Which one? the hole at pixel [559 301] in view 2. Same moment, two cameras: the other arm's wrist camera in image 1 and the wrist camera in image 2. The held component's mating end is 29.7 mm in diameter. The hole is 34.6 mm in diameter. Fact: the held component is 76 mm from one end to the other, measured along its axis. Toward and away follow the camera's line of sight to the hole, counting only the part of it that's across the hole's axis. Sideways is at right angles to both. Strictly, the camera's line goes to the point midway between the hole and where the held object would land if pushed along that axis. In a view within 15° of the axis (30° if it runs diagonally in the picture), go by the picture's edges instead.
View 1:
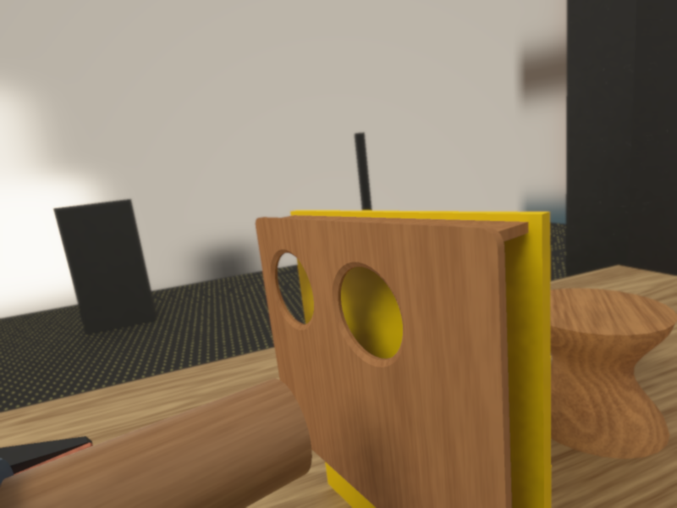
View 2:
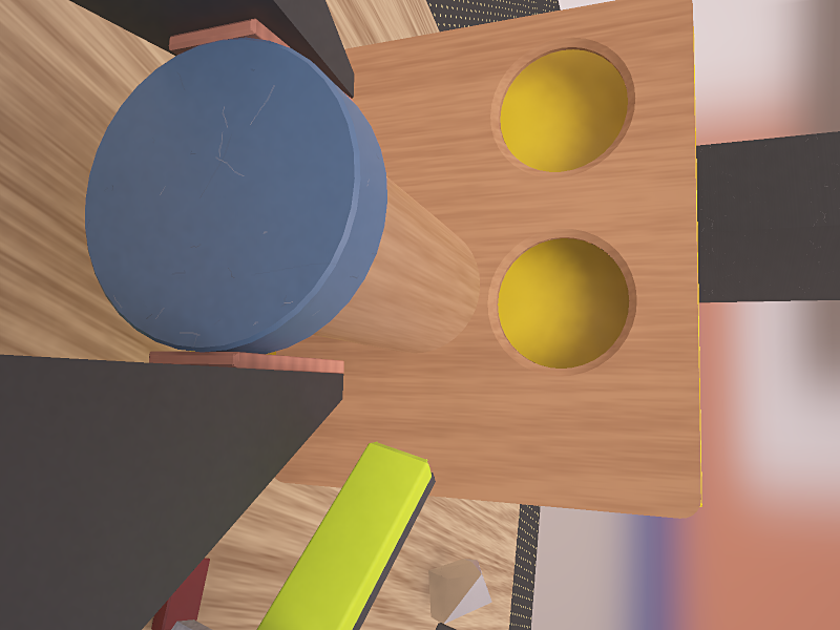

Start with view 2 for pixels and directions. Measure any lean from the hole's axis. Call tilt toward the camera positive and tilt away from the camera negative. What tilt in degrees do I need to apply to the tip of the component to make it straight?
+2.7°
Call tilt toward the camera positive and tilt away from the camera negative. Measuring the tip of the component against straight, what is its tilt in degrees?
-2.7°
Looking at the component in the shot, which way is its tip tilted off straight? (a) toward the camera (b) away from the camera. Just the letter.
b
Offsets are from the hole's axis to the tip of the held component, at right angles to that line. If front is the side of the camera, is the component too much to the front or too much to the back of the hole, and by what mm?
Too much to the back, 22.7 mm.
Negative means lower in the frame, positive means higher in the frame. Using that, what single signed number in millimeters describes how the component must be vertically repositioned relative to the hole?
+11.1 mm
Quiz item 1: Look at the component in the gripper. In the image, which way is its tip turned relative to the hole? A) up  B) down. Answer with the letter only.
B
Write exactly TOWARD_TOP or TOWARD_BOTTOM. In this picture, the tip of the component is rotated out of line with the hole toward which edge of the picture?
TOWARD_BOTTOM
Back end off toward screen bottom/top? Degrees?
Toward screen top, 2.2°
